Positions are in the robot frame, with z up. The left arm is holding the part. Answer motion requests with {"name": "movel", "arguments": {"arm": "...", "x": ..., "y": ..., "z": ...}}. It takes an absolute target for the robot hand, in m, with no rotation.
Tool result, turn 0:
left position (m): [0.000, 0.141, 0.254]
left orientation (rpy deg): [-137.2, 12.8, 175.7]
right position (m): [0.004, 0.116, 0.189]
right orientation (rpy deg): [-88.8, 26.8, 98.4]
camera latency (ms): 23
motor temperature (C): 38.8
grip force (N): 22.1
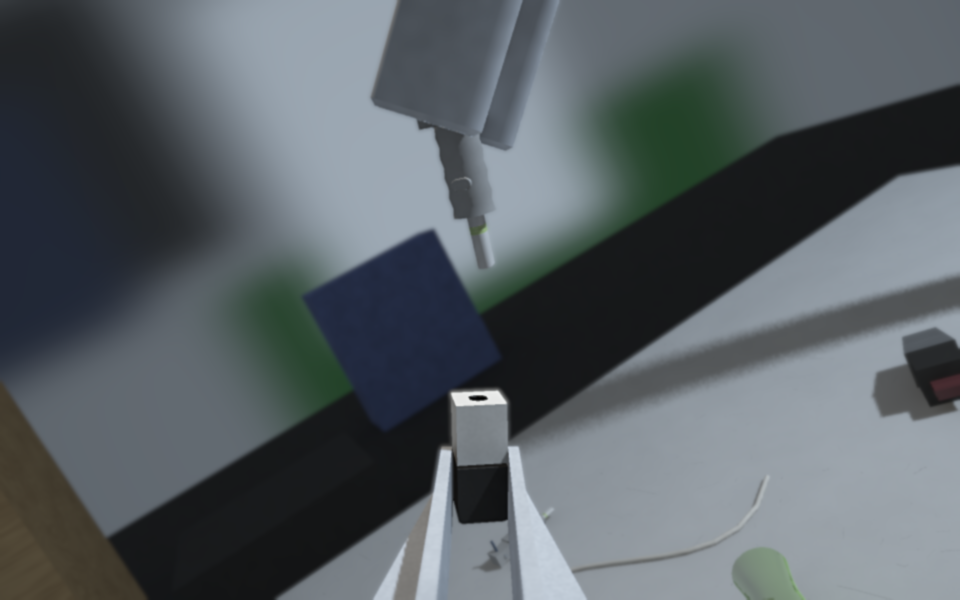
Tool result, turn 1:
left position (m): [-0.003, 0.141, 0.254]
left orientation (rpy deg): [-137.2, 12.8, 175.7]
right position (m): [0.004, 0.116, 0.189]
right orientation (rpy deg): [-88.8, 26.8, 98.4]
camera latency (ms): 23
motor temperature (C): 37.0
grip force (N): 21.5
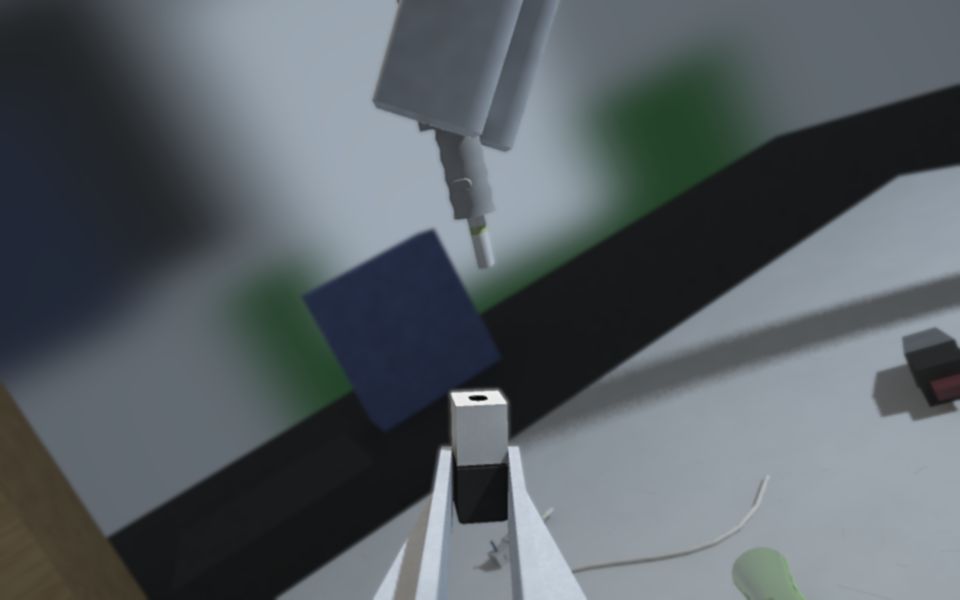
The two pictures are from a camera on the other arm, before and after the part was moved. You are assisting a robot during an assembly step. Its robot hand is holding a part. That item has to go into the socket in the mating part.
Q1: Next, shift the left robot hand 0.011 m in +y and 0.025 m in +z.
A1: {"name": "movel", "arguments": {"arm": "left", "x": -0.003, "y": 0.152, "z": 0.279}}
